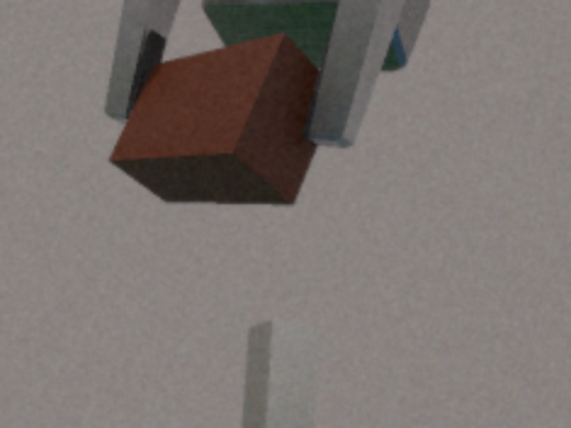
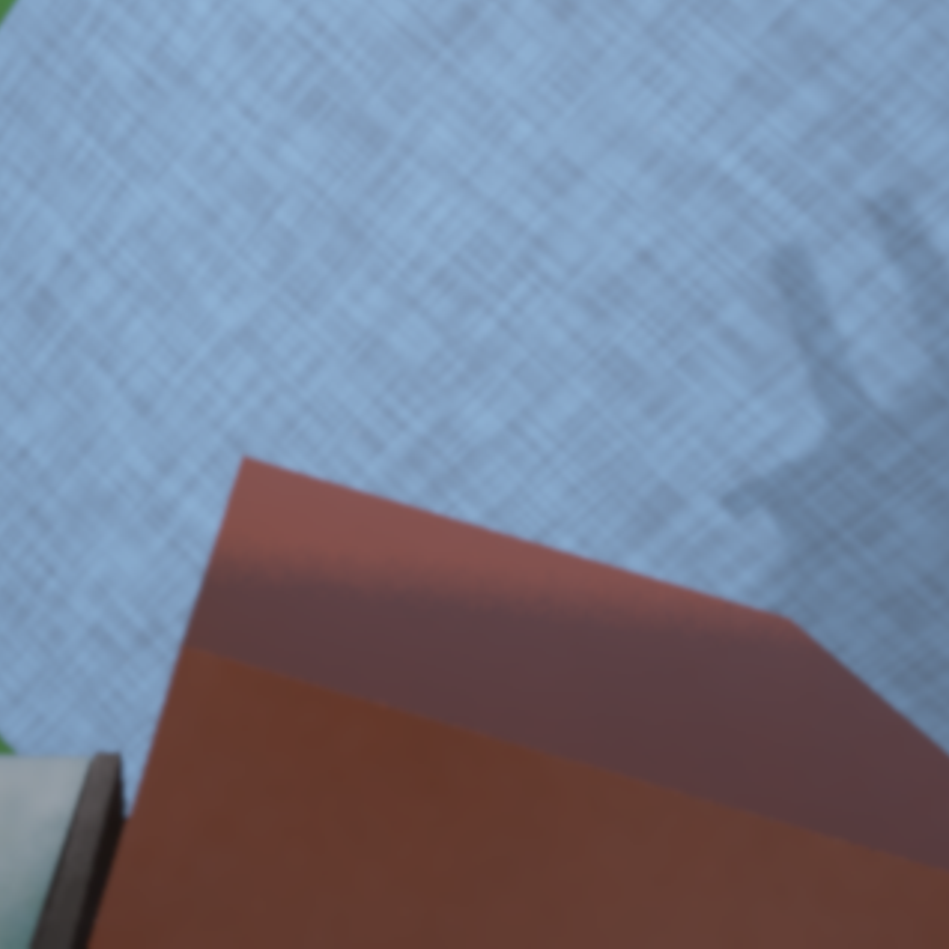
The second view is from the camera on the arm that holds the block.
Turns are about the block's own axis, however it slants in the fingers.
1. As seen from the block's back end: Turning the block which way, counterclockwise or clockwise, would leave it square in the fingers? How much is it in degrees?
17 degrees counterclockwise

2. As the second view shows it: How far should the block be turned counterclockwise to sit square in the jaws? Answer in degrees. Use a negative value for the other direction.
17

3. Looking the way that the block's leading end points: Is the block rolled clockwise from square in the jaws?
yes

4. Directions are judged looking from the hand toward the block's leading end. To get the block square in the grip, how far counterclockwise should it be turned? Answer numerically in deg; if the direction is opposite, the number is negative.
17
